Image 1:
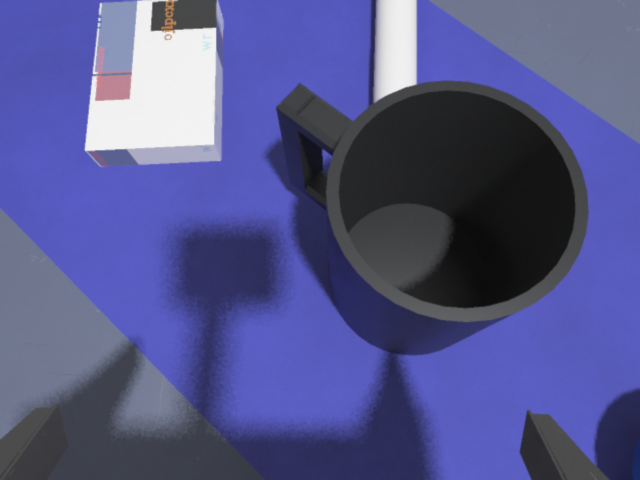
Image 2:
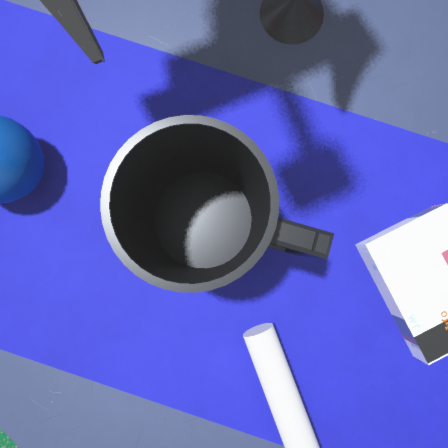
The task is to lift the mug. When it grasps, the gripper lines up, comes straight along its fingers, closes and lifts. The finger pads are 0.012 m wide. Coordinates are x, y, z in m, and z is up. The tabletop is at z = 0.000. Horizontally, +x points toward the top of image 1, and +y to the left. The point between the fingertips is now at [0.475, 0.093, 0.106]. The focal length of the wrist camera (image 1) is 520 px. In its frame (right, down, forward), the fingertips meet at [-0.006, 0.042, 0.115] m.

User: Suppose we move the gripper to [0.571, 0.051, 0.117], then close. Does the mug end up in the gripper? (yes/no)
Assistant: no
